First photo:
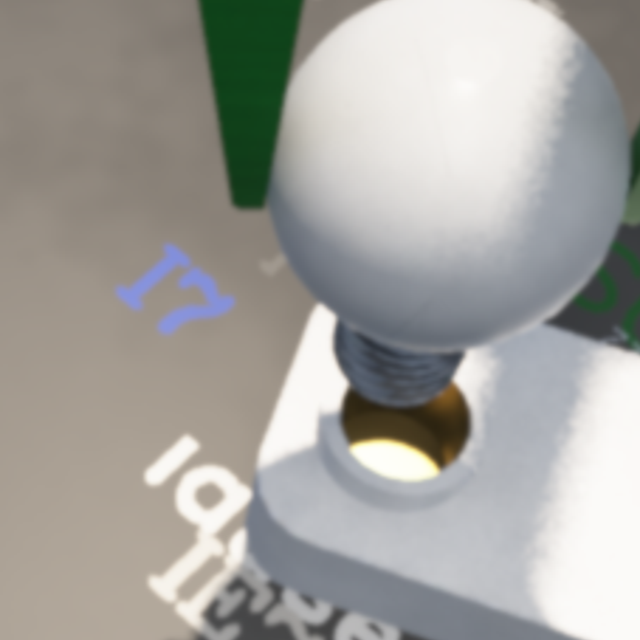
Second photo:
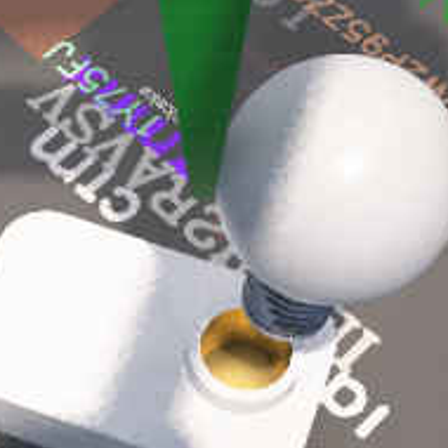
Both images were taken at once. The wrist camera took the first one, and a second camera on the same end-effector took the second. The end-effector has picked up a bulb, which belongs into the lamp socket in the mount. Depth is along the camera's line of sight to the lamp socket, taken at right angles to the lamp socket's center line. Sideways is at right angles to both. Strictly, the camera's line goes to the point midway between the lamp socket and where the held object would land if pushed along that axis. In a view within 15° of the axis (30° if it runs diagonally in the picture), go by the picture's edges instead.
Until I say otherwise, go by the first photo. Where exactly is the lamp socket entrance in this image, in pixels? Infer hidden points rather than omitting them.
[405, 416]
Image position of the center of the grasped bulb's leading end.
[396, 349]
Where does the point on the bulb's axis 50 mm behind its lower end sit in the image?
[461, 107]
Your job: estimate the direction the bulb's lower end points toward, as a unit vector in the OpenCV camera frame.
[0.03, 0.38, 0.93]
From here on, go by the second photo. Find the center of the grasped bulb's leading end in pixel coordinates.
[285, 302]
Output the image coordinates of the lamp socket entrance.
[246, 348]
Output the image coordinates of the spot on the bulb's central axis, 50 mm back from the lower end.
[357, 138]
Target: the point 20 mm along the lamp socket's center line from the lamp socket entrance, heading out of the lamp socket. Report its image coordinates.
[260, 300]
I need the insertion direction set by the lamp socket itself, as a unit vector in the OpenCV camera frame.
[-0.02, 0.38, 0.93]
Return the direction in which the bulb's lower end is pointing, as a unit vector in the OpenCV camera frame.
[-0.07, 0.38, 0.92]
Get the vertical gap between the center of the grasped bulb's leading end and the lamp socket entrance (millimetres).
19.4 mm
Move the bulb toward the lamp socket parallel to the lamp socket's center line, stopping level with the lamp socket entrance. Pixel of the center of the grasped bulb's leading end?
[269, 348]
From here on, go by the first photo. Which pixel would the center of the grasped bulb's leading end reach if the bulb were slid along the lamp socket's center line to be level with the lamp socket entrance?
[371, 416]
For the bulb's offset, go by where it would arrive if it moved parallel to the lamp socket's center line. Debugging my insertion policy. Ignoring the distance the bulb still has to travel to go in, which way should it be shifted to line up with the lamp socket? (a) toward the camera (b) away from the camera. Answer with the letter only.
b
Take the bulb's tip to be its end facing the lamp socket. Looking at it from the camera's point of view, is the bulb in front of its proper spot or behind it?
front
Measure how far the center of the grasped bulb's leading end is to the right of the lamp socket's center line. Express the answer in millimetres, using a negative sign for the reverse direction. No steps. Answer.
-4.3
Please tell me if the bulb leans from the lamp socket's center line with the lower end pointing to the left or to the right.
Right
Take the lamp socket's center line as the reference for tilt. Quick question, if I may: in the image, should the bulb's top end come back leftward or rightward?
It should come back 3° rightward.
